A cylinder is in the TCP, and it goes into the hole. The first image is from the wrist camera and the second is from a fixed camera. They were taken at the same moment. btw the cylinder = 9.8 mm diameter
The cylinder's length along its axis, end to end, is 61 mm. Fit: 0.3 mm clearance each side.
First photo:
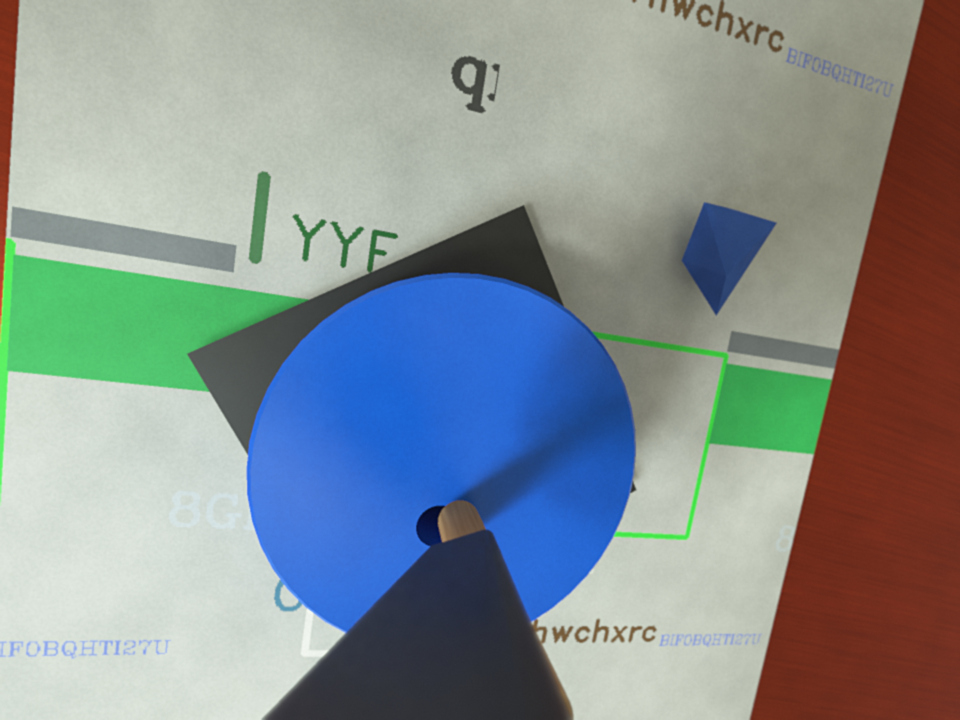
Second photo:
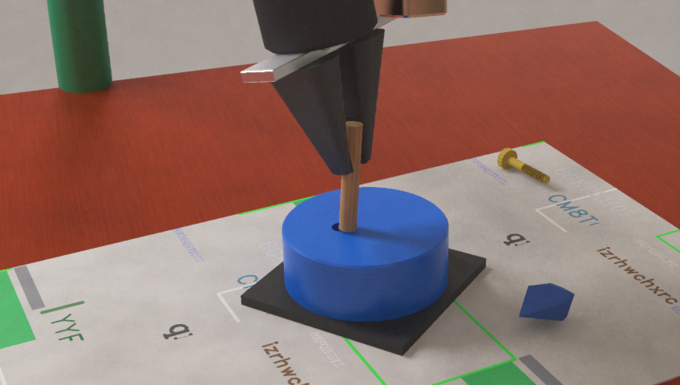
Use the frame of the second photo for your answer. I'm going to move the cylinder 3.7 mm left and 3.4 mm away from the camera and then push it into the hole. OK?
Not yet. Tilt the cylinder's tail end 4.3 degrees left and 5.6 degrees towards the camera, pivoting on its tip. Then make that move, and slide it straight in.
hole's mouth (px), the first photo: (438, 526)
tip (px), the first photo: (458, 520)
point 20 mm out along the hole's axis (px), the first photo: (451, 576)
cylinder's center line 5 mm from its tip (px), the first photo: (461, 529)
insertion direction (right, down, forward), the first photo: [-0.22, -0.14, 0.97]
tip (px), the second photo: (347, 228)
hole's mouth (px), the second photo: (340, 226)
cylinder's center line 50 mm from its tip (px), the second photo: (352, 143)
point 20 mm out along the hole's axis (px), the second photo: (340, 195)
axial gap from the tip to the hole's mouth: 0.8 mm
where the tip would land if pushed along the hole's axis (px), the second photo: (347, 229)
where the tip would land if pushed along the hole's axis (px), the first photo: (458, 519)
